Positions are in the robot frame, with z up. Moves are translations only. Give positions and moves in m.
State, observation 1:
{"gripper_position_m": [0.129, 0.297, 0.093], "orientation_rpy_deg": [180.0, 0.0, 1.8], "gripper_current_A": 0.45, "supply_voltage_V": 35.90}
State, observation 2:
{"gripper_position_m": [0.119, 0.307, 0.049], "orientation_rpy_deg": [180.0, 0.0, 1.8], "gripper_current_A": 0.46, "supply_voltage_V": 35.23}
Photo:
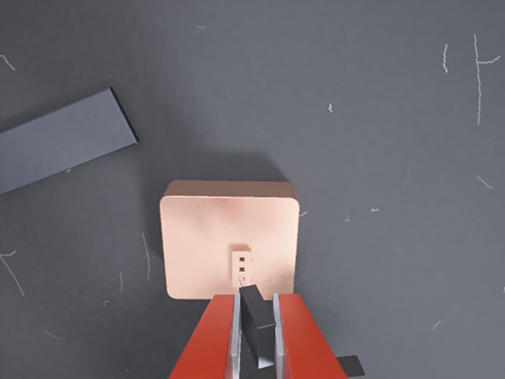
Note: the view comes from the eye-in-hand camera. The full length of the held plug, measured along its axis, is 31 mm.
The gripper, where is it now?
[0.119, 0.307, 0.049]
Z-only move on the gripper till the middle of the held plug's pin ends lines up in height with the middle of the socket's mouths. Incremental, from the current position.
[0.000, 0.000, -0.017]
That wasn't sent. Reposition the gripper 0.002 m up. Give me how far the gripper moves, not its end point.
[0.000, 0.000, 0.002]
